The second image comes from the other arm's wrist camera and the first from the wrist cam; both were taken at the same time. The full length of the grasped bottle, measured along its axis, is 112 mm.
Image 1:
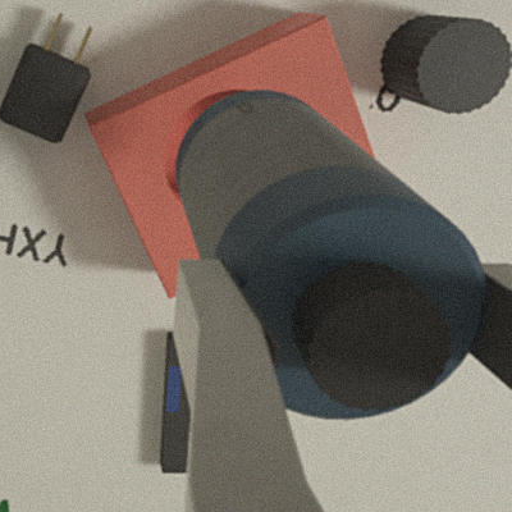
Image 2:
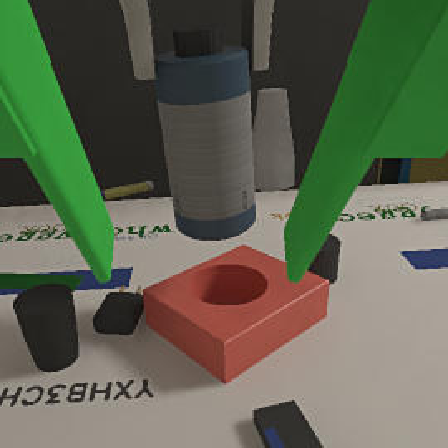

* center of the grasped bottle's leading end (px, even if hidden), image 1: (253, 165)
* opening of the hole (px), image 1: (232, 158)
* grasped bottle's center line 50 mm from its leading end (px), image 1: (292, 223)
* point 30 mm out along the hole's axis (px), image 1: (254, 178)
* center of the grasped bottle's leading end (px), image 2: (215, 222)
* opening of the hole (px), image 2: (227, 283)
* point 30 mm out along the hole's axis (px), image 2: (226, 242)
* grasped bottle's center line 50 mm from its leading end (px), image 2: (208, 145)
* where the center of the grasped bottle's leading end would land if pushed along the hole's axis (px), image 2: (217, 279)
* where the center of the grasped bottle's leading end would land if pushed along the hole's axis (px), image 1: (222, 138)

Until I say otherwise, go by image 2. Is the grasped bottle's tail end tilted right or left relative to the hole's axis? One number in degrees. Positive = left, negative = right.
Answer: 3

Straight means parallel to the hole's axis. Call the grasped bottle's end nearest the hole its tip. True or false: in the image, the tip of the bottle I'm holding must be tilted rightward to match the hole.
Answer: False

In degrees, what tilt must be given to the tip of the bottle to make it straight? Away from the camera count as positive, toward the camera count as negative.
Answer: -5°

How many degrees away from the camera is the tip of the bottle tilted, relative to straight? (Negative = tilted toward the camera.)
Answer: 5°

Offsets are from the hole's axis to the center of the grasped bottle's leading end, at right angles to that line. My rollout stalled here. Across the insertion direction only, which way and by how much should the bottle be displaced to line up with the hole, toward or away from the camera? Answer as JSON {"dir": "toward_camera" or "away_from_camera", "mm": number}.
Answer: {"dir": "toward_camera", "mm": 6}

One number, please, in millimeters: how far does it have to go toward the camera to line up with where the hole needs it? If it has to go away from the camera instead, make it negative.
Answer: +6 mm
